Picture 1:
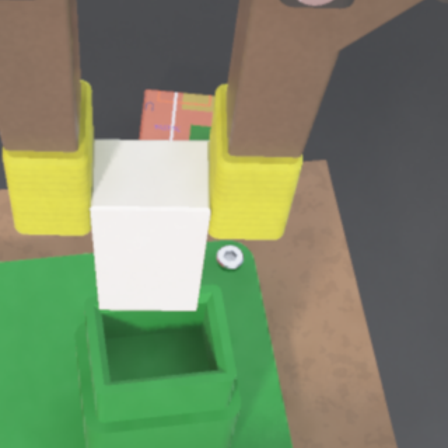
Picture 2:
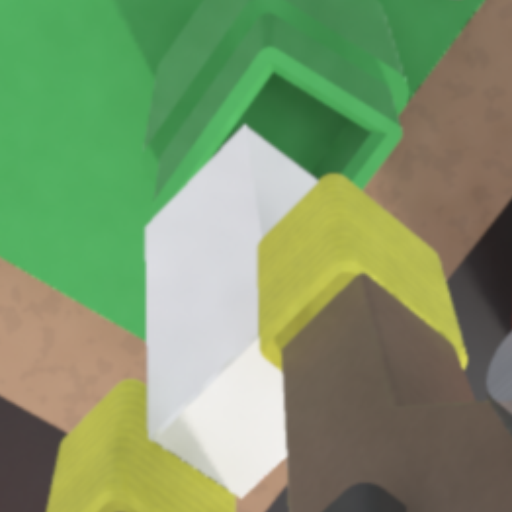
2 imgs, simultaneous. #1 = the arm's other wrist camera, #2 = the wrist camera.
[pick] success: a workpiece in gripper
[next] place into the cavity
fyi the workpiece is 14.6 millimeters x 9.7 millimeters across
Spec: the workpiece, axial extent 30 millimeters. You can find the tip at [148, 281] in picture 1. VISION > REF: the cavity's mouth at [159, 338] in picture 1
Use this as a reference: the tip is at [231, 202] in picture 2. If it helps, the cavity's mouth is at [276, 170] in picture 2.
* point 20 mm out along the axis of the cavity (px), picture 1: [165, 269]
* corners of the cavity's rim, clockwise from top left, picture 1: [101, 309], [206, 299], [219, 367], [110, 378]
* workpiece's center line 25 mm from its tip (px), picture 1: [150, 194]
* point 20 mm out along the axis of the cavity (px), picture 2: [282, 267]
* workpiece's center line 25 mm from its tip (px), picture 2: [252, 370]
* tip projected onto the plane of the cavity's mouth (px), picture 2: [232, 158]
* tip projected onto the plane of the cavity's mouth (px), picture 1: [146, 314]
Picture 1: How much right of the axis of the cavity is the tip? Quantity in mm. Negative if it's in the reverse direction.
-2.4
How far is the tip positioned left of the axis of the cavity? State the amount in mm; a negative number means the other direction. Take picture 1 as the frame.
2.4
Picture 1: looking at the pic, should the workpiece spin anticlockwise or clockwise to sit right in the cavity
anticlockwise
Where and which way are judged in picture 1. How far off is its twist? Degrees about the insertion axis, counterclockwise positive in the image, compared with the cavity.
-8
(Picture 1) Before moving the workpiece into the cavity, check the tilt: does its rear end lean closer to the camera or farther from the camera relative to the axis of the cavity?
closer
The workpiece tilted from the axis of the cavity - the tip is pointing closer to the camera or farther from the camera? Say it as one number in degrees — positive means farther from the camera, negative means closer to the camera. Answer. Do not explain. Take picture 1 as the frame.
7
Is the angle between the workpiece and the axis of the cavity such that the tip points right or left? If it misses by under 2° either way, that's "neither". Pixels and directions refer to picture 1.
neither
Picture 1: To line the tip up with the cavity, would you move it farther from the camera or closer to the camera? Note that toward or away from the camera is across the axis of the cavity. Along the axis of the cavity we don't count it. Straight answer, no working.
closer
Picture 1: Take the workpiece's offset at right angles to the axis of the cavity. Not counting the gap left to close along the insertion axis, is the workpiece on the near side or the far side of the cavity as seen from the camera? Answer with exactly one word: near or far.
far
